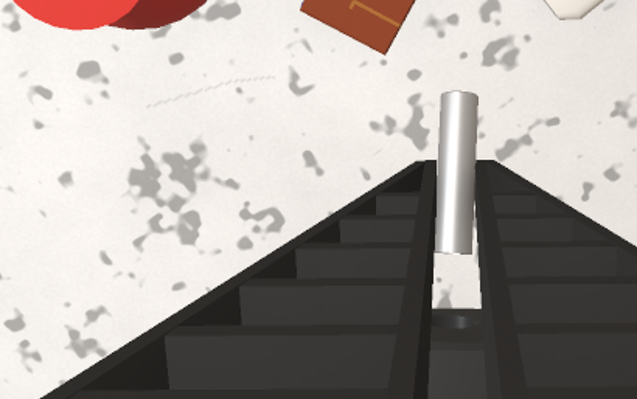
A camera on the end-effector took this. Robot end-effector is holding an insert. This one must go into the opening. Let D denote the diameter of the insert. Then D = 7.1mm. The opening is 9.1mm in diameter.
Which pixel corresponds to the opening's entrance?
(452, 320)
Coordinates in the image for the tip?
(452, 253)
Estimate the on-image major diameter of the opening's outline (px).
49 px
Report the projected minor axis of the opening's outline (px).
14 px
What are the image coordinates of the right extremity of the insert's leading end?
(472, 254)
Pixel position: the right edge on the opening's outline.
(476, 321)
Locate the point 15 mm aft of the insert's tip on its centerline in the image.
(456, 172)
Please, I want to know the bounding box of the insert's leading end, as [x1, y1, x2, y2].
[433, 252, 471, 254]
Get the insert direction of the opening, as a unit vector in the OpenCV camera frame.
[-0.01, 1.00, 0.07]
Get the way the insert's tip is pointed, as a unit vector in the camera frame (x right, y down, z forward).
[-0.04, 0.99, -0.16]
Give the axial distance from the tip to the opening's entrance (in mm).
12.1 mm
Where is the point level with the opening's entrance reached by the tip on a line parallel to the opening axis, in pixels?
(451, 317)
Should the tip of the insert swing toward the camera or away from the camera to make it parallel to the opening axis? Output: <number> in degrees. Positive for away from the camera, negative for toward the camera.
13
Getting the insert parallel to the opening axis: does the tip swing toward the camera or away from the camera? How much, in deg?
Away, 13°
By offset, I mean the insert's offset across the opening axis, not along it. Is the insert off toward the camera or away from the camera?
away from the camera
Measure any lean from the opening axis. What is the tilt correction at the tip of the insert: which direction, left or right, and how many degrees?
Right, 2°
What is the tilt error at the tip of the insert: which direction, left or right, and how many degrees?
Left, 2°
